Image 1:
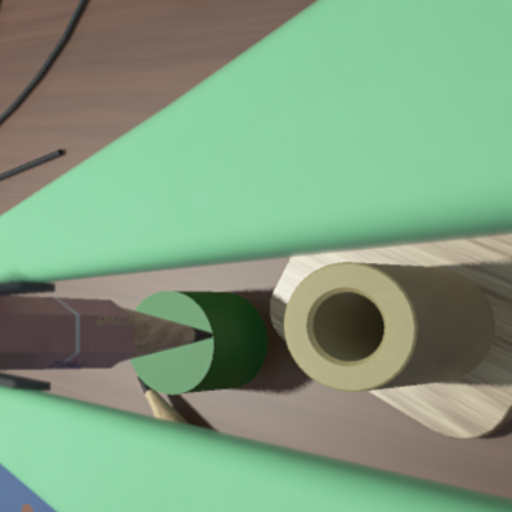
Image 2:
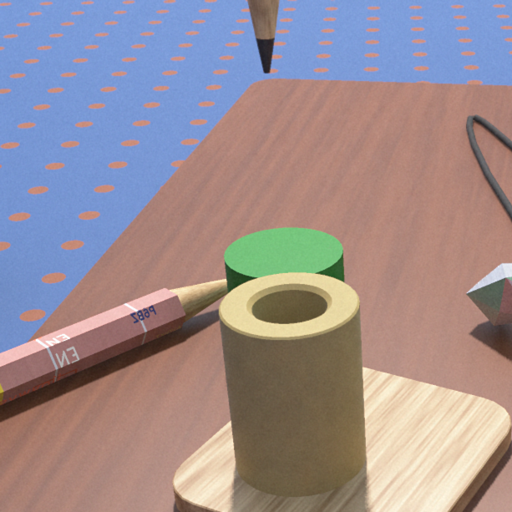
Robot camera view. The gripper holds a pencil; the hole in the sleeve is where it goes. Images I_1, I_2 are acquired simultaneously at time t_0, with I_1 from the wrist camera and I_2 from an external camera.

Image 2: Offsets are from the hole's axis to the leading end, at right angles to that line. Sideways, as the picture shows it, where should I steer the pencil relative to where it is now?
Further right
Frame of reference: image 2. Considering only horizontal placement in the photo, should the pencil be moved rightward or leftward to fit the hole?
It should be moved rightward.
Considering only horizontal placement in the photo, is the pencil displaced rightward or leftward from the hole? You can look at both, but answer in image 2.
It's displaced leftward.
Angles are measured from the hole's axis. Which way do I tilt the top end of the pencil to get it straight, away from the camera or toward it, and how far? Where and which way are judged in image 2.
Toward the camera, 2 degrees
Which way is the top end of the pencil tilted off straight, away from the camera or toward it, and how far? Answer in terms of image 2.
Away from the camera, 2 degrees
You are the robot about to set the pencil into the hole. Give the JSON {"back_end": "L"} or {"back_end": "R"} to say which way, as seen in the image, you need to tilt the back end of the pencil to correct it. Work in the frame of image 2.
{"back_end": "L"}
